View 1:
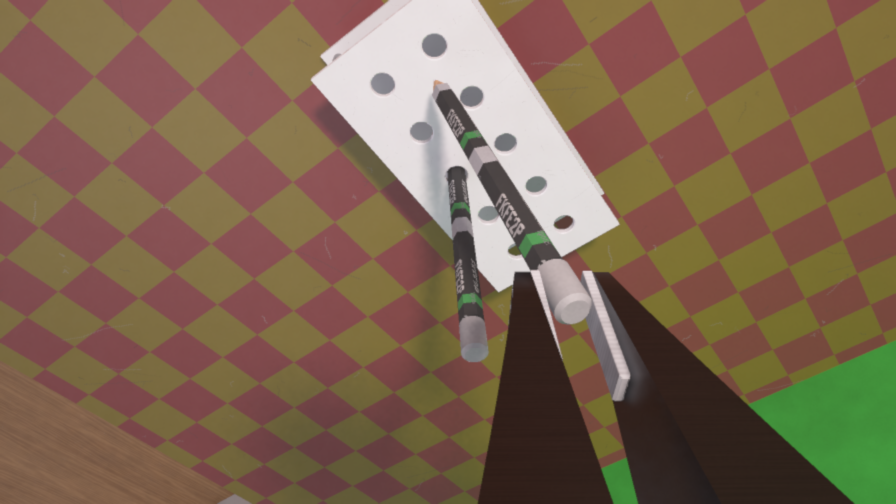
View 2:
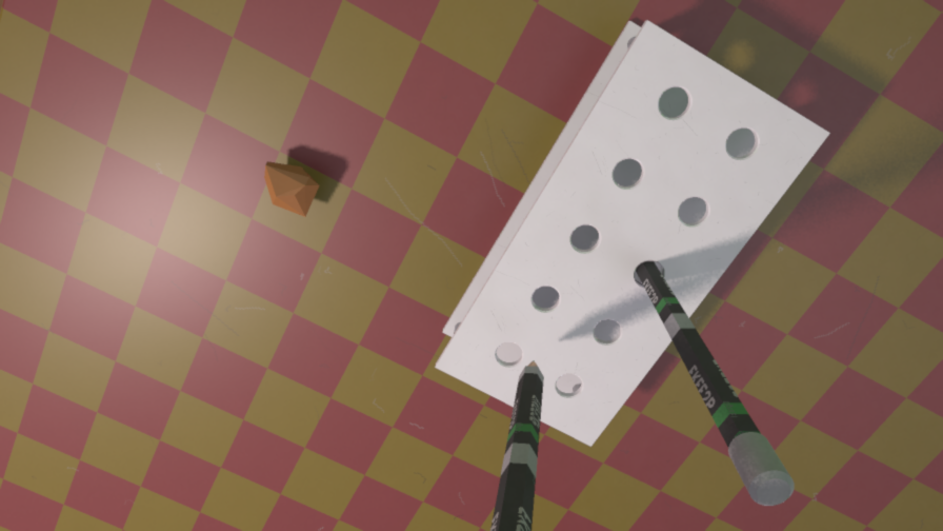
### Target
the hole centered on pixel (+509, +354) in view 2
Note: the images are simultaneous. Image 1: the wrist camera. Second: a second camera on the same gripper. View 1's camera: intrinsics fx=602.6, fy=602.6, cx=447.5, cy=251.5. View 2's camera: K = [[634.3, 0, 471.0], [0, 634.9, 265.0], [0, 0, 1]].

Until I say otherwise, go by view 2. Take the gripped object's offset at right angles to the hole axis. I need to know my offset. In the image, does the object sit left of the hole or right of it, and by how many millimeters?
Right of it, 8.3 mm

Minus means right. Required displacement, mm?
8.3 mm

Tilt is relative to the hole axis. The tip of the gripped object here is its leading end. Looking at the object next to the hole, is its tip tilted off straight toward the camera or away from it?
Its tip is tilted off away from the camera.

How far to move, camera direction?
3.0 mm away from the camera.

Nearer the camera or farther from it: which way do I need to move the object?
Farther from it.

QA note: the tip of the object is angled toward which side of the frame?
Right
